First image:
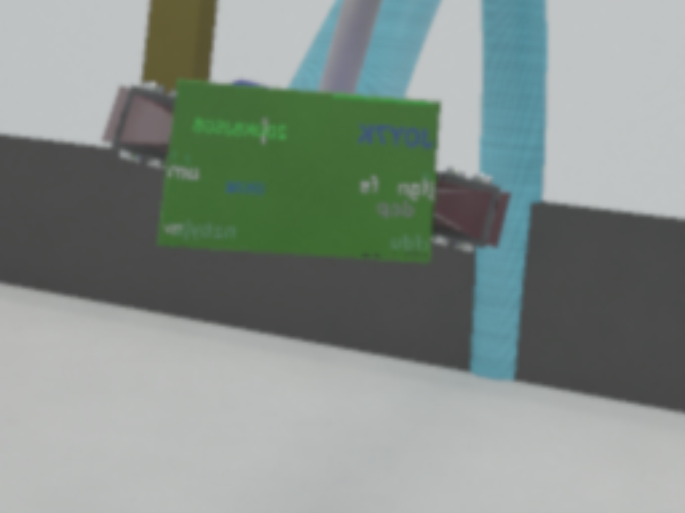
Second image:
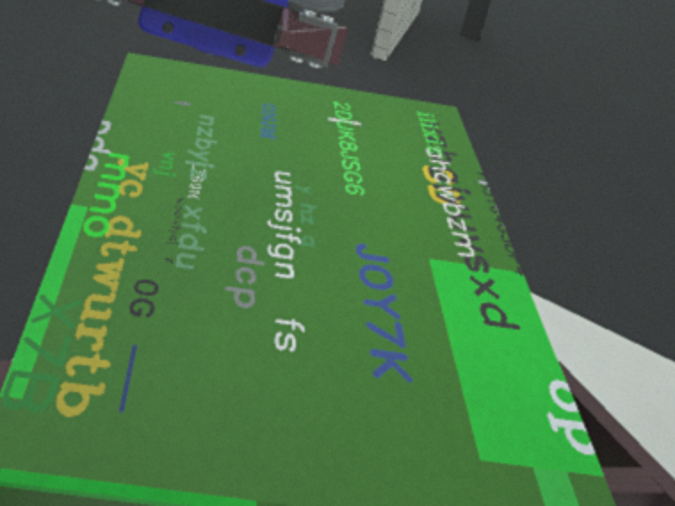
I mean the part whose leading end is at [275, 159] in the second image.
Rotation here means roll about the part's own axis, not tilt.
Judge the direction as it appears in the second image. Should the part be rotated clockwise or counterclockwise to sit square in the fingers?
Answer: Counterclockwise

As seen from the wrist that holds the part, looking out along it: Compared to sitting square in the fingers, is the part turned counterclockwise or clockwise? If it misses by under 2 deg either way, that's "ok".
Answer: Clockwise

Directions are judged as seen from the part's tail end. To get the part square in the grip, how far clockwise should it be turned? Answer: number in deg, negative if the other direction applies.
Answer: -11.0
